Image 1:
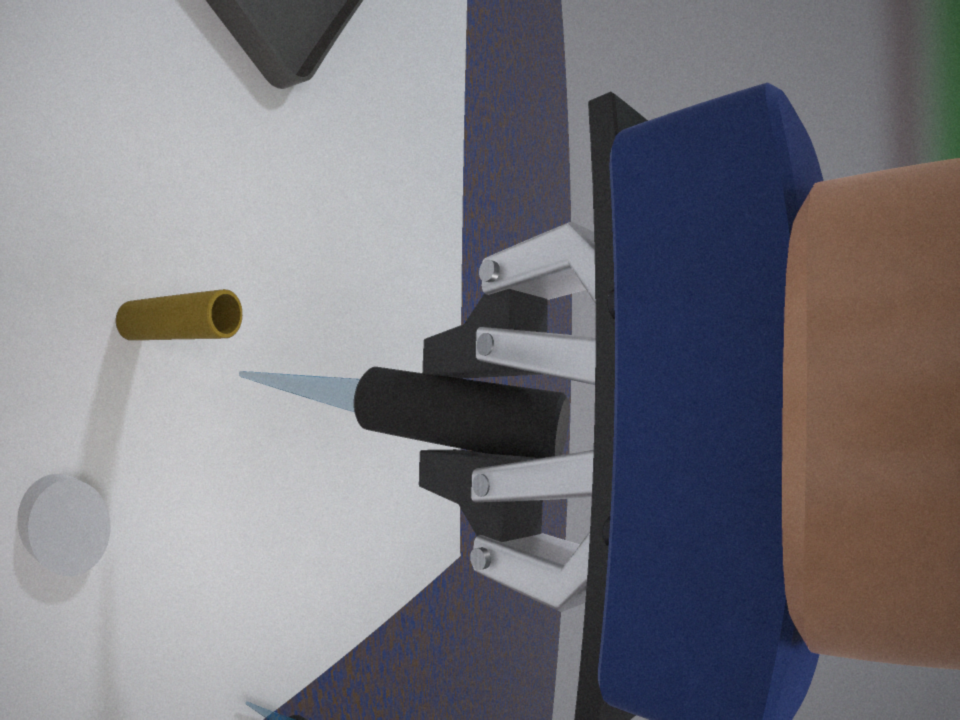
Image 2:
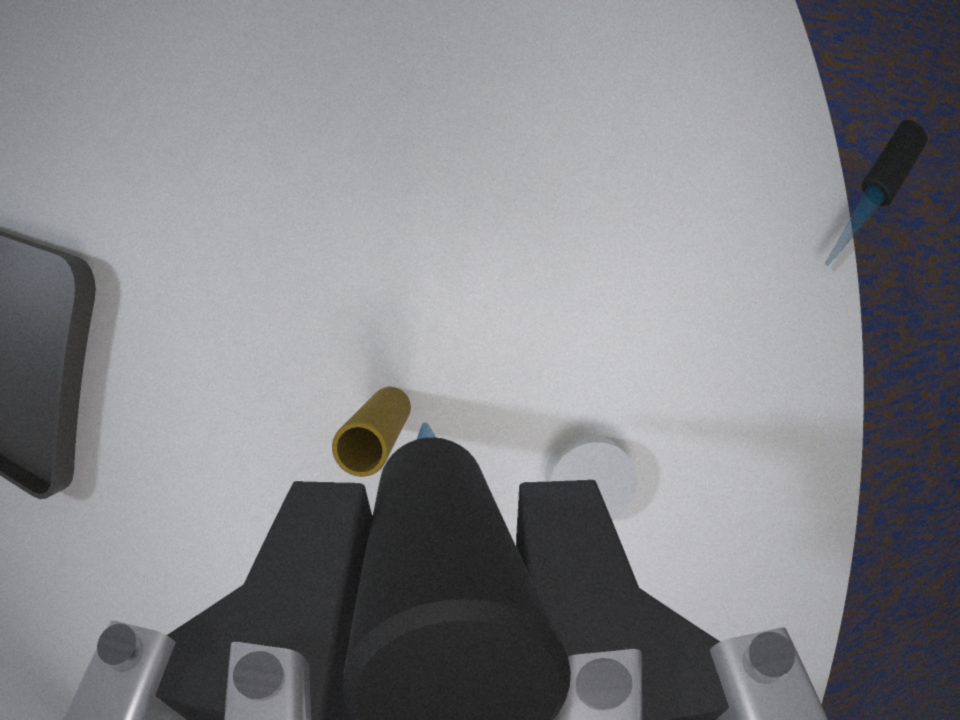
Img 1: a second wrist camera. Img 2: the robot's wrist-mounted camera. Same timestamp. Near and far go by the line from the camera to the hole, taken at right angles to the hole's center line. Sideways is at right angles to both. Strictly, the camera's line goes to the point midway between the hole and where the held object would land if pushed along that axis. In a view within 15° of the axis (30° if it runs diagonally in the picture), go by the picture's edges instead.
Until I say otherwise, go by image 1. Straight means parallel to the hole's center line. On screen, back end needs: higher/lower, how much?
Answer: Higher, 6°
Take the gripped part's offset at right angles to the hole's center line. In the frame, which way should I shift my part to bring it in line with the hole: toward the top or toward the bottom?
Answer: top
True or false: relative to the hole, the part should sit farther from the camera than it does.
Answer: False
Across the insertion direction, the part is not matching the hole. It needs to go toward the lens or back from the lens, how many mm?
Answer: Toward the lens, 4 mm.
